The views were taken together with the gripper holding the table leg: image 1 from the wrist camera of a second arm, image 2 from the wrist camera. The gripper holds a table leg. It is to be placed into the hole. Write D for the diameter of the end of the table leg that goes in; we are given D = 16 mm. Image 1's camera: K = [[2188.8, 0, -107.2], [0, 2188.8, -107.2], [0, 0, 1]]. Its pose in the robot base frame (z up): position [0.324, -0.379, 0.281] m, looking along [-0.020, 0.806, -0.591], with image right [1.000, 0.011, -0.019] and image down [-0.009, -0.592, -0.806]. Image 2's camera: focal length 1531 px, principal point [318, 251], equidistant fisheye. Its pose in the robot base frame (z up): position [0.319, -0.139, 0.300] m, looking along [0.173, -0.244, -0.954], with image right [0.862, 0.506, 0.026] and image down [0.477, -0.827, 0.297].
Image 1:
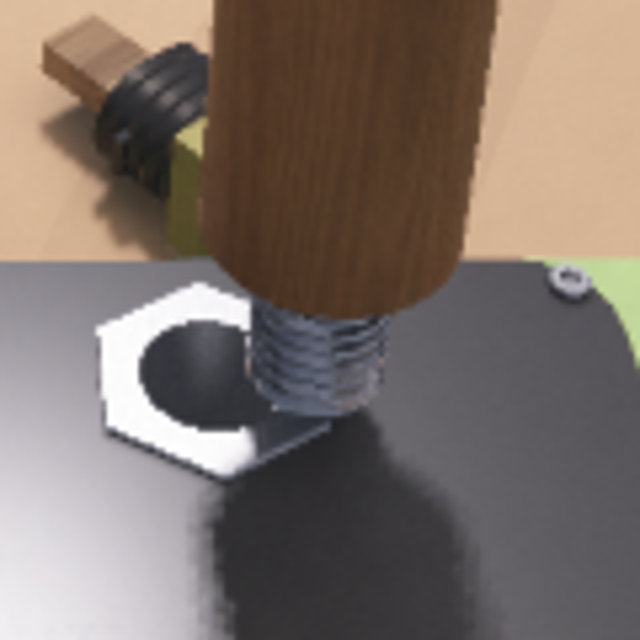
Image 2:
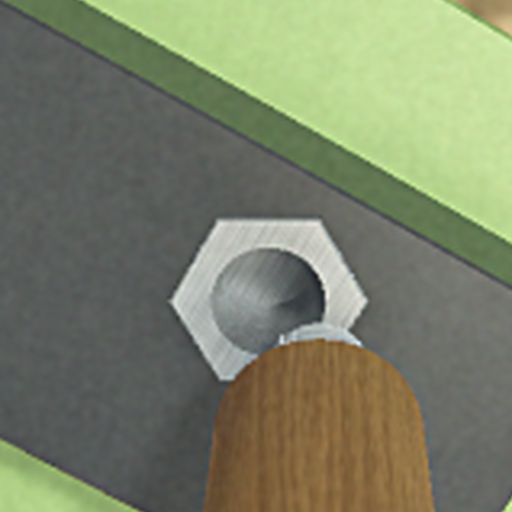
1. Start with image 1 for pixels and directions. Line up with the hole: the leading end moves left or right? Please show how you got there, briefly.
Leading end at [313, 368], hole at [211, 374]
Gap along the axis ≈ 5.4 mm
Pushed straight in, it lands at [308, 400]
Its miss has a component of 100.3 px right
Scale that way ≈ 8.75 px/mm
Offset = 100.3 / 8.75 = 11.5 mm
=> left
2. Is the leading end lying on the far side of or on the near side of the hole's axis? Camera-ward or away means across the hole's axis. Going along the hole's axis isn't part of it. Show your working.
Image 1: leading end at [313, 368], hole at [211, 374]
Image 2: leading end at [318, 370], hole at [268, 302]
Let g be the gap along the axis, d the offset away from image 1's camera, and s the offset to the right in image 1
s ≈ 11.5 mm
In image 1 it looks 2.2 mm out along the axis: 0.67 g + 0.75 d - 0.02 s = 2.2
In image 2 it looks 10.0 mm out along the axis: 0.33 g - 0.71 d + 0.62 s = 10.0
Solving: g = 5.4 mm, d = -1.6 mm
=> near side
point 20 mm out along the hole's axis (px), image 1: [222, 253]
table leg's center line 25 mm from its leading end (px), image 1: [330, 213]
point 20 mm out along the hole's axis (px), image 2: [267, 350]
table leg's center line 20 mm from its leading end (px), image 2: [318, 424]
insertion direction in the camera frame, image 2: [-0.03, -0.30, 0.95]
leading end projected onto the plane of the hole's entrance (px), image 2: [317, 357]
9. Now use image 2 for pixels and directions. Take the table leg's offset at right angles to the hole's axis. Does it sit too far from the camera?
Yes.
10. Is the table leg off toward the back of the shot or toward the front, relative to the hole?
Toward the back
